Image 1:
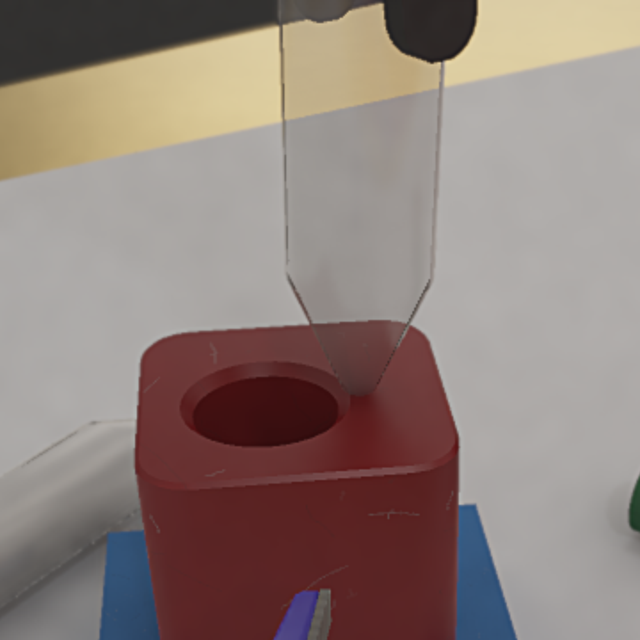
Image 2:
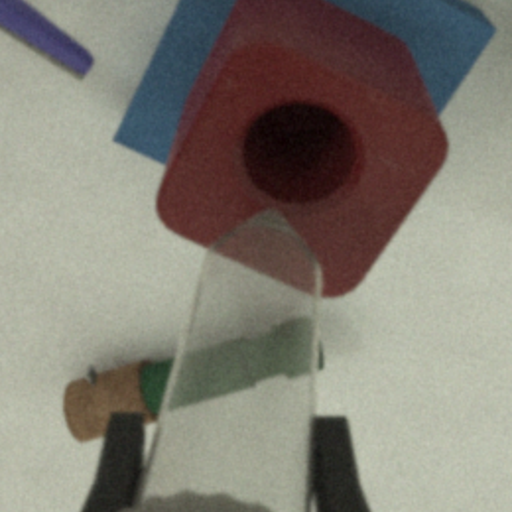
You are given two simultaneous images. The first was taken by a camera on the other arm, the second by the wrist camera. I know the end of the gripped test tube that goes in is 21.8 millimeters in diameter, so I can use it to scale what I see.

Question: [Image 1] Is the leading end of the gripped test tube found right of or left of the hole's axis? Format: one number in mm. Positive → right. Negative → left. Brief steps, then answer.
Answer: Tip at (358, 385), hole at (265, 402)
Gap along the axis ≈ 1.0 mm
Pushed straight in, it lands at (359, 391)
Its miss has a component of 94.2 px right
Scale that way ≈ 6.5 px/mm
Offset = 94.2 / 6.5 = 14.5 mm
Final answer: 14.5
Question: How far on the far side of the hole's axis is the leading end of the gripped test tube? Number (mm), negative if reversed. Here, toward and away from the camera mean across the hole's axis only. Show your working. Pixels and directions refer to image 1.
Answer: Image 1: tip at (358, 385), hole at (265, 402)
Image 2: tip at (270, 220), hole at (298, 158)
Let g be the gap along the axis, d the offset away from image 1's camera, and s the offset to the right in image 1
s ≈ 14.5 mm
In image 1 it looks 1.6 mm out along the axis: 0.87 g + 0.5 d - 0.02 s = 1.6
In image 2 it looks -6.0 mm across the axis (right is positive): 0.85 d - 0.53 s = -6.0
Solving: g = 1.0 mm, d = 2.0 mm
Final answer: 2.0
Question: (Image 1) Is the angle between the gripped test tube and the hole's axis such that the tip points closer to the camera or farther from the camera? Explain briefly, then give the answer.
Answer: If it were straight, the gripped test tube would be seen about 60° from end-on
It's seen about 57° from end-on
Its rear end leans 60 - 57 = 3° closer to the camera, so its tip points farther from the camera
Final answer: farther
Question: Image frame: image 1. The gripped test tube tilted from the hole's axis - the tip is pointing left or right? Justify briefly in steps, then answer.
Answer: Tip at (358, 385)
50 mm back along its center line: (362, 64)
If it were straight, that would be at (348, 57)
The difference has a component of 12.9 px right
At about 7.55 px/mm, that's 12.9 / 7.55 = 1.7 mm
Its rear end leans asin(1.7 / 50) = 2° that way, so its tip points left
Final answer: left
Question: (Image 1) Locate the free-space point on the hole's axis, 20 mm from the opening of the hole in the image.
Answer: (255, 282)
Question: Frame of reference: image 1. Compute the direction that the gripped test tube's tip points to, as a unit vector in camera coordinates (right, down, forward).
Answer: [-0.04, 0.78, 0.62]
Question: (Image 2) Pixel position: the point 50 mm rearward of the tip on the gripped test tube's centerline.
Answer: (240, 403)
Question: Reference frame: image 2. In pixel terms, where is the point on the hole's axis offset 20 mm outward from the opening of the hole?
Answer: (299, 211)
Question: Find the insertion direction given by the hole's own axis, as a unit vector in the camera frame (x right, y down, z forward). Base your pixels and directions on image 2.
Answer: [0.06, -0.41, 0.91]
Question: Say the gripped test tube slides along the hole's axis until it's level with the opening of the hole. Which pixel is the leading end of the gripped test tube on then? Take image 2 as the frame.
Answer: (270, 218)
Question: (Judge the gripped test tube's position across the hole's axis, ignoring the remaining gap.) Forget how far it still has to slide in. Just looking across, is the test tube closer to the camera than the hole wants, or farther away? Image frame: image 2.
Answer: farther away
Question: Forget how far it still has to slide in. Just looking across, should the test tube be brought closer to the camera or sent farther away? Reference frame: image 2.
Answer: closer
